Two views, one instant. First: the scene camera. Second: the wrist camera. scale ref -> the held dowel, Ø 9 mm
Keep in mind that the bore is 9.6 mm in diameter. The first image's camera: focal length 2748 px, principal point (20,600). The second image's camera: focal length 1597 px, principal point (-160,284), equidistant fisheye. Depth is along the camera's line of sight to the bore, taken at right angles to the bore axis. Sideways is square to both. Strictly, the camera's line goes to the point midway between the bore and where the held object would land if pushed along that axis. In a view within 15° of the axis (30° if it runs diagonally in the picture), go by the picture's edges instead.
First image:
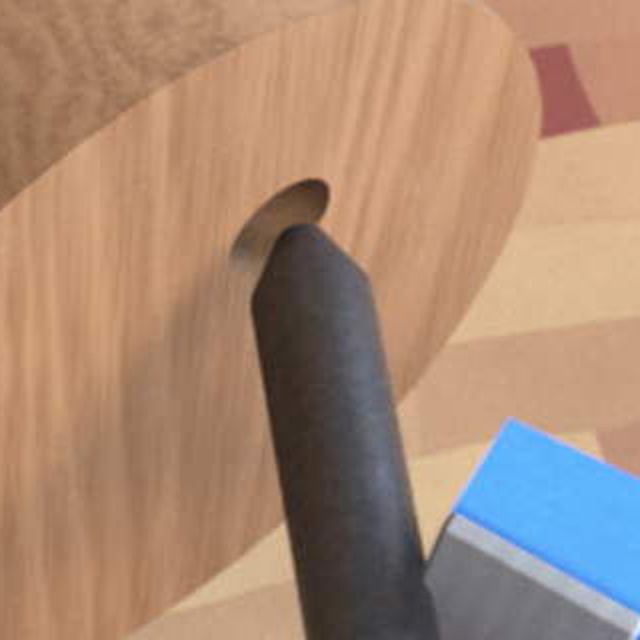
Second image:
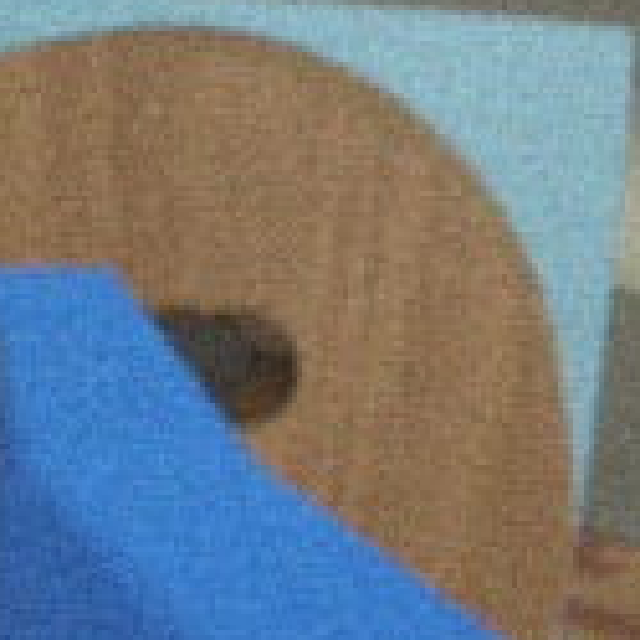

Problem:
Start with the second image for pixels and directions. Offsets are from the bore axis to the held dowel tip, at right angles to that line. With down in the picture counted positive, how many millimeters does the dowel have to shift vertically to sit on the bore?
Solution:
1.5 mm

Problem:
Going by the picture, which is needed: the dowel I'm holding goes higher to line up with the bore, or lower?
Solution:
lower

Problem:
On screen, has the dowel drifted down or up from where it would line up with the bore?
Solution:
Up

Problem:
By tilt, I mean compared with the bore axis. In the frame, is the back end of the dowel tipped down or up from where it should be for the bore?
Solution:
up

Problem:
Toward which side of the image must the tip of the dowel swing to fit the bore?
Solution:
Left

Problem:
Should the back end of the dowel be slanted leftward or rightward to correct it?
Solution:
It should be slanted rightward.

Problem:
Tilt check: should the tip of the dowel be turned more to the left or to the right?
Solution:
left
